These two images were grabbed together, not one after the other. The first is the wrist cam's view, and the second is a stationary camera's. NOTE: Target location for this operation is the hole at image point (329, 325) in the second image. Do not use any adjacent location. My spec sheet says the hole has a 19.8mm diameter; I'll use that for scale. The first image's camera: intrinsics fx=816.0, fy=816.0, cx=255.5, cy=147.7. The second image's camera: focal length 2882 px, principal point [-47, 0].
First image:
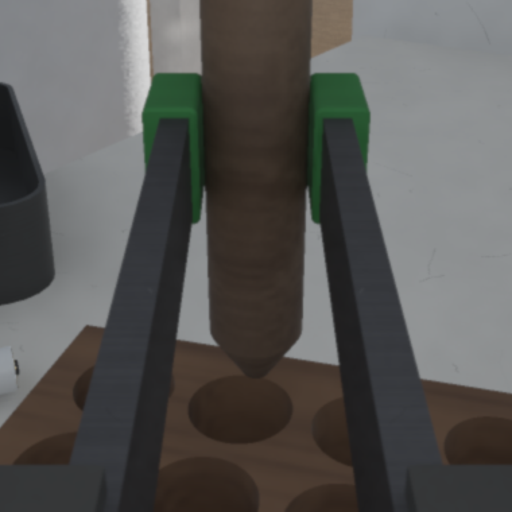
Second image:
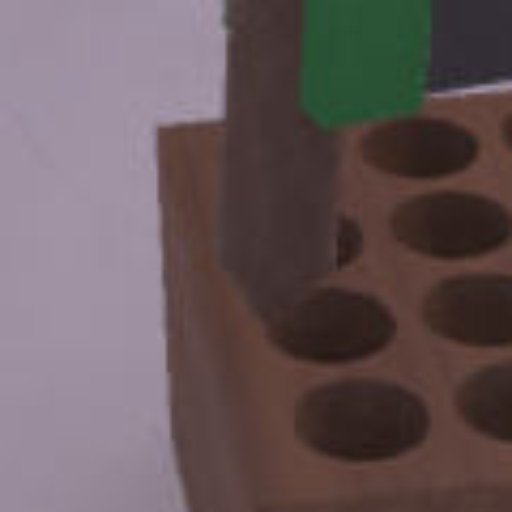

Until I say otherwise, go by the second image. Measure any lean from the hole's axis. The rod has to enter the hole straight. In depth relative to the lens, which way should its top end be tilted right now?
Toward the lens
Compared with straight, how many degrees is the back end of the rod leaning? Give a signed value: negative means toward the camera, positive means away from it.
+2°
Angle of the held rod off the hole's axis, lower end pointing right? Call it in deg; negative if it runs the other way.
-4
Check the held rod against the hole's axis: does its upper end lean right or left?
Right
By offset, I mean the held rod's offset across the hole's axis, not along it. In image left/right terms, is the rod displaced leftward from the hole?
Yes
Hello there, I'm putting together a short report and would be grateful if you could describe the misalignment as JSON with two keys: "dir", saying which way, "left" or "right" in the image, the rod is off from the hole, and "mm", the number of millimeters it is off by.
{"dir": "left", "mm": 8.6}
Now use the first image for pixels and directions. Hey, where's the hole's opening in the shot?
[240, 407]
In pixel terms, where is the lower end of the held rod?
[255, 369]
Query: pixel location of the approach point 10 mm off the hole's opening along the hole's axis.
[239, 363]
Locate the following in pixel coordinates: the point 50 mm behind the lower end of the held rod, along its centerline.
[255, 140]
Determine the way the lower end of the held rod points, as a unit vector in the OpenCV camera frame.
[0.00, 0.90, 0.44]
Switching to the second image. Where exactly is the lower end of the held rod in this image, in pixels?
[272, 314]
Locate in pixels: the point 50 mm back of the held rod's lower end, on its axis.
[290, 19]
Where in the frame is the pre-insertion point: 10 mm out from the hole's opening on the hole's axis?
[328, 270]
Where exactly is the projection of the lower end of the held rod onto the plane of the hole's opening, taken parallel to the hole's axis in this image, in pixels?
[272, 328]
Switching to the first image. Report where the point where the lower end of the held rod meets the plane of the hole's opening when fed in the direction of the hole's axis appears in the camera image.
[256, 380]
